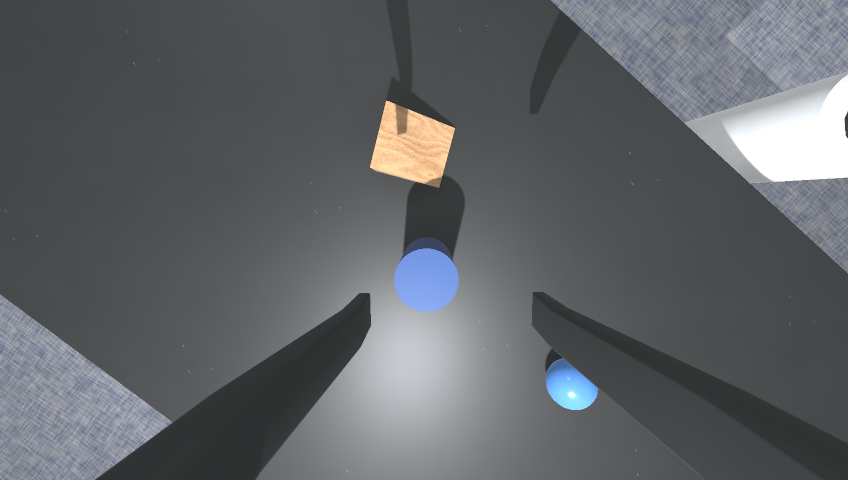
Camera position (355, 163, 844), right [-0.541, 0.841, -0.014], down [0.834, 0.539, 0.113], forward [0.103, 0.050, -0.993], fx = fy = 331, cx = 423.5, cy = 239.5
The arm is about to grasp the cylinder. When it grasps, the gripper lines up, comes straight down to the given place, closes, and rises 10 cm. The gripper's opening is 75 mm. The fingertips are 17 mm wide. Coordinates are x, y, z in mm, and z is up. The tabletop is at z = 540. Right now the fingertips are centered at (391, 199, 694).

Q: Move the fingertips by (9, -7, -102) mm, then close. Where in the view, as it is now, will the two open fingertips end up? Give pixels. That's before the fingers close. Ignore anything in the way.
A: (379, 272) and (476, 271)

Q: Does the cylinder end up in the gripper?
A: Yes

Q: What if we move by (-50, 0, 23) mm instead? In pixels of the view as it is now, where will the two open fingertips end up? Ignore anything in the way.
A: (429, 222) and (627, 220)

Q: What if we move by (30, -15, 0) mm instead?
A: (310, 344) and (469, 343)

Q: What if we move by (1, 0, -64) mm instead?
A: (386, 279) and (500, 278)

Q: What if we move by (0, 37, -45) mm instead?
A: (435, 318) and (559, 317)

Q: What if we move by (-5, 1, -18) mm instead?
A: (383, 292) and (528, 291)

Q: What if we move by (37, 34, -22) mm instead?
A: (395, 384) and (532, 383)

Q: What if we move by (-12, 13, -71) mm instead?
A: (415, 271) and (526, 270)

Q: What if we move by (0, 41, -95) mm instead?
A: (438, 298) and (538, 297)
